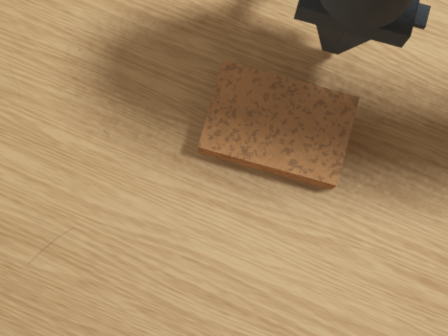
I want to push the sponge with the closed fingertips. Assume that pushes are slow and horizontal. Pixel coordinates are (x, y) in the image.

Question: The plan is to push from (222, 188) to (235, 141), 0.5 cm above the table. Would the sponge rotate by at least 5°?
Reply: Yes.
